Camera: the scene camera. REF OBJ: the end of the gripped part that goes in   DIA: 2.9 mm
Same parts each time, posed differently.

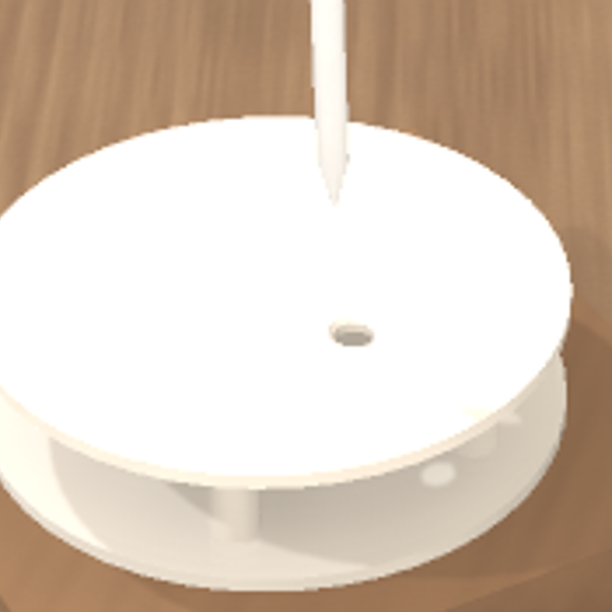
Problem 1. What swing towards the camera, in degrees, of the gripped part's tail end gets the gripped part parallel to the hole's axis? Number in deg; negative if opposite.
10
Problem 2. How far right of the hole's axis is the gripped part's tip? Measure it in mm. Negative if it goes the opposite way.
-2
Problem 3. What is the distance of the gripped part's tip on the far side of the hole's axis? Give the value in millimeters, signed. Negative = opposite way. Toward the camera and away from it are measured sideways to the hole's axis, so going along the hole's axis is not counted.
-3
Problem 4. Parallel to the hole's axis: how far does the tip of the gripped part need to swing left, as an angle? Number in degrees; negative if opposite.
1
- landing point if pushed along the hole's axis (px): [337, 349]

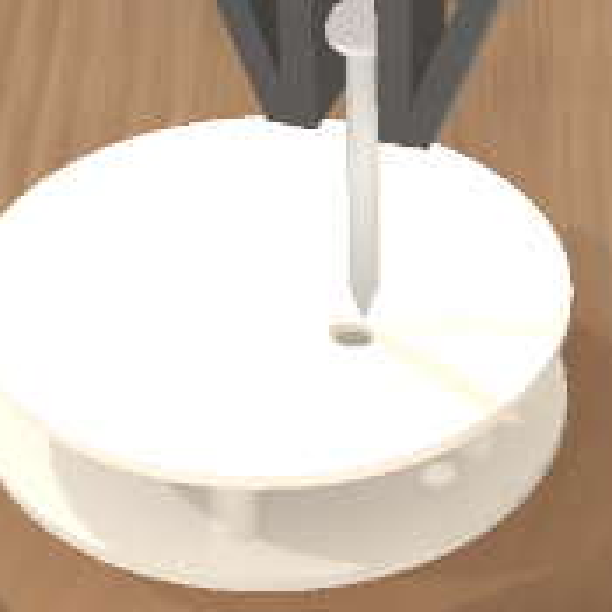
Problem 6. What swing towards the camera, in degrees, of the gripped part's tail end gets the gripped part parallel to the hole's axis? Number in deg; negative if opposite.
-11
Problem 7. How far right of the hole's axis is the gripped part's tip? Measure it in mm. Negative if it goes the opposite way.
1
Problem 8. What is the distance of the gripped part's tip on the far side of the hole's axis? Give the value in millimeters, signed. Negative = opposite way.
1
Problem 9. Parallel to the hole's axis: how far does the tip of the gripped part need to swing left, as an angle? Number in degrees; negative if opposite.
0
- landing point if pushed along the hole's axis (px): [363, 326]

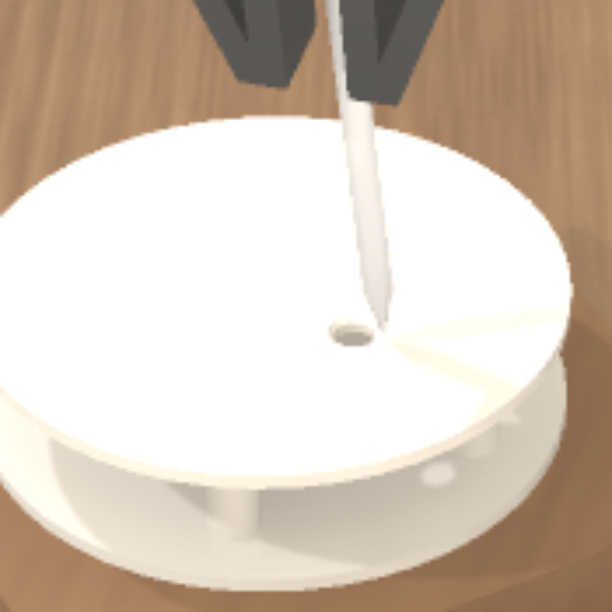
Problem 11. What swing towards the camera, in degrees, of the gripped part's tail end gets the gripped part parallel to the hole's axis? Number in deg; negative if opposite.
8
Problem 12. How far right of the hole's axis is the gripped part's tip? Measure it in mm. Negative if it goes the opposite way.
3
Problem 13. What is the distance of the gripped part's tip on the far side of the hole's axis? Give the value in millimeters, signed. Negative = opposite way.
-1
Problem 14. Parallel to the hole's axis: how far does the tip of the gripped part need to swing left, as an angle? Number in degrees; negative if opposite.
6
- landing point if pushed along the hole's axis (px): [383, 338]

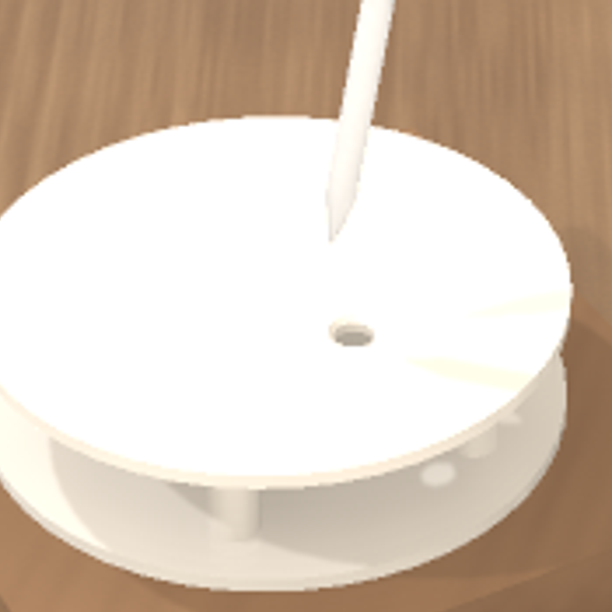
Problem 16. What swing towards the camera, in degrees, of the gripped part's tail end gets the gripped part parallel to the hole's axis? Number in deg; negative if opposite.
14
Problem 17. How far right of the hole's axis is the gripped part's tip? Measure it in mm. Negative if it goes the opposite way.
-2
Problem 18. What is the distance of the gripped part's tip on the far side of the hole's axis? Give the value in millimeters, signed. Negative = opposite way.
1
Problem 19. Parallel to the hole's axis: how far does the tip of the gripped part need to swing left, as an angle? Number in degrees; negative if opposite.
-12
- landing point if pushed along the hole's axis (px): [333, 326]

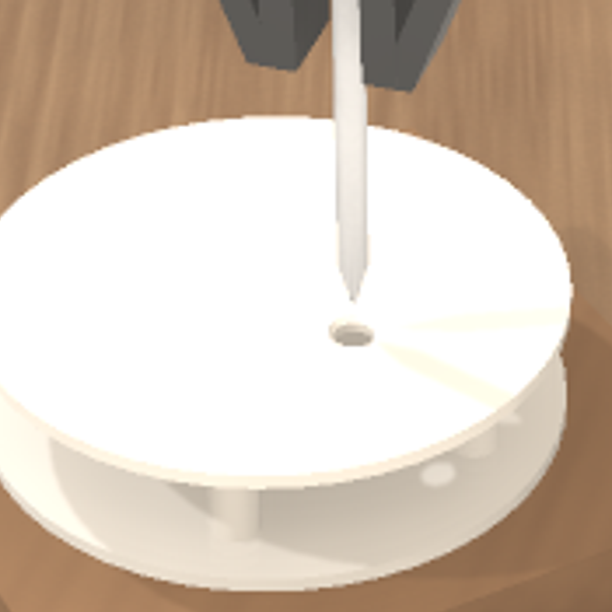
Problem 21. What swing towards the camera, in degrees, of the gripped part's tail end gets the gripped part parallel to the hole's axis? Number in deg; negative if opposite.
0
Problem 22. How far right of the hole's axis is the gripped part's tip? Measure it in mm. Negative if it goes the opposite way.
0
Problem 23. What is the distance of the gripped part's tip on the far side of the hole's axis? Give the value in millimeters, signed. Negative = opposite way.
0
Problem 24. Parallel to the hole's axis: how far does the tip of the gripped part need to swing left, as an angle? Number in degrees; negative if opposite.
0
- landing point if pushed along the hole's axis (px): [354, 331]
